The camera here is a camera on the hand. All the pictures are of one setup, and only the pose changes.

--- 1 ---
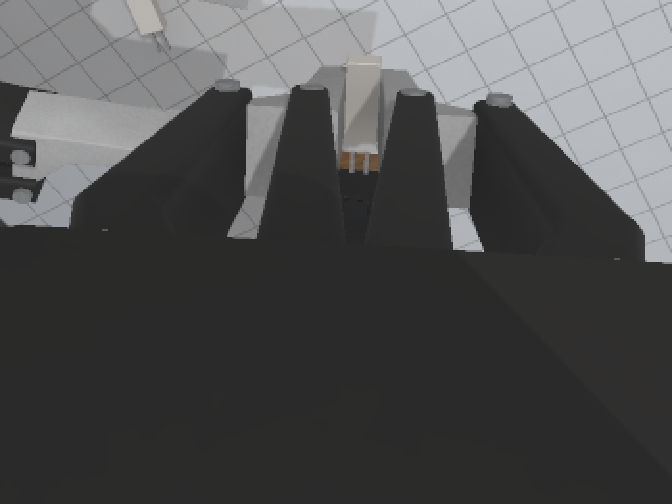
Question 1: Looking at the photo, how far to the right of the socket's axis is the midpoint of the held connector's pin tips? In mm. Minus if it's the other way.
1
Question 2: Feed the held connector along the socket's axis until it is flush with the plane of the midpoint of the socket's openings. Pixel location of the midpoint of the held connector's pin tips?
[357, 200]
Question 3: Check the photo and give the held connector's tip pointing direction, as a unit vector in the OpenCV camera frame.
[-0.03, 0.84, 0.53]
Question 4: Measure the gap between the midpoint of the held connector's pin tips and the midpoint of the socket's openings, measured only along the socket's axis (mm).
9 mm

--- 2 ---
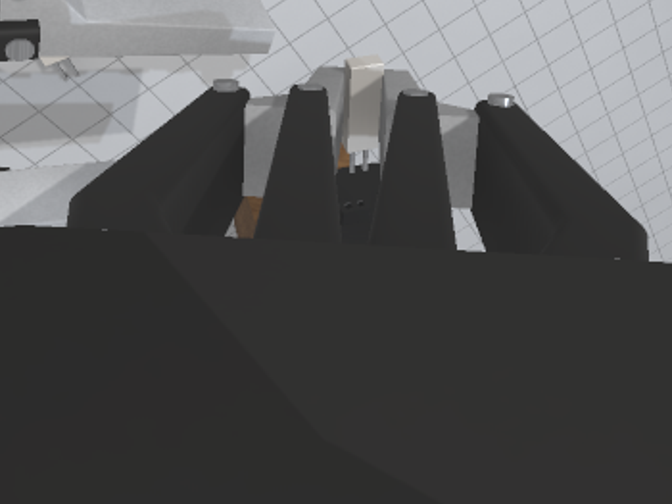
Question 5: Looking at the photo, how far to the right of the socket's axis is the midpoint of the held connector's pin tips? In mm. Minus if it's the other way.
0
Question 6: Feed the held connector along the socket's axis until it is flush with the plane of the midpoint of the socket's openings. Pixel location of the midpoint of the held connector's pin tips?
[354, 204]
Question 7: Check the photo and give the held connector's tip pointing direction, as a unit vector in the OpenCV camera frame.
[-0.04, 0.82, 0.57]
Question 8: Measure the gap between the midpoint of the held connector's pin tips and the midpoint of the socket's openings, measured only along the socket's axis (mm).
12 mm
